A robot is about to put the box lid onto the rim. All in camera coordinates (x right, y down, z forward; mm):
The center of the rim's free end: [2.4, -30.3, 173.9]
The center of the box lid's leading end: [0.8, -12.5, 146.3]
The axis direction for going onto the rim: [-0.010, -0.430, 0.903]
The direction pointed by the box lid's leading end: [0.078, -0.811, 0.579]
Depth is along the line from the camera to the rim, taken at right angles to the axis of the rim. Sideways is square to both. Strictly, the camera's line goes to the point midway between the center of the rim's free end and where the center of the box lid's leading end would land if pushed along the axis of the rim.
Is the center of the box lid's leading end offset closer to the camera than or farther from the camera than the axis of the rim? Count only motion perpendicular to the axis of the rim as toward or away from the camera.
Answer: Farther
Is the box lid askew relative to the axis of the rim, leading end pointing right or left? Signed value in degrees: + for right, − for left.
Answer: 7
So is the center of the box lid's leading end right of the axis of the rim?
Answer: No
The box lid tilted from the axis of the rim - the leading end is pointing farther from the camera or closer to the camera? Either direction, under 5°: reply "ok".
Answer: Closer
